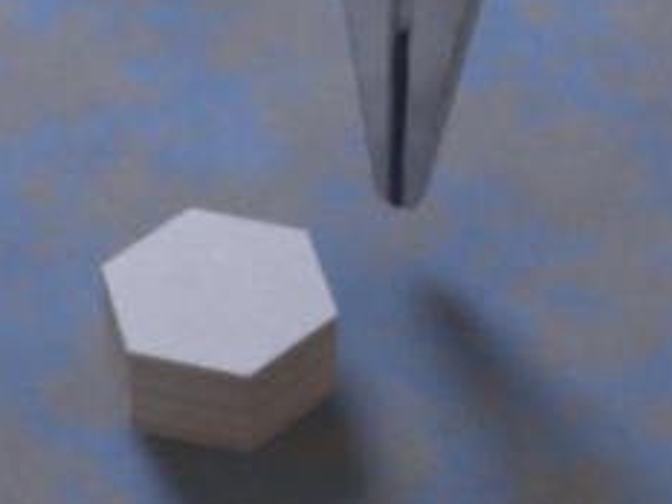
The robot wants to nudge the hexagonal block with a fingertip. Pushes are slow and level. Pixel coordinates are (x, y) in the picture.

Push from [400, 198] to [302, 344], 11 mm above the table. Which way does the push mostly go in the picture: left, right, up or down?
down

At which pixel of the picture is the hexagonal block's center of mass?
[219, 328]

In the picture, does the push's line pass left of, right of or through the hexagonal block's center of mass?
Right of it

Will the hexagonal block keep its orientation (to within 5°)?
No
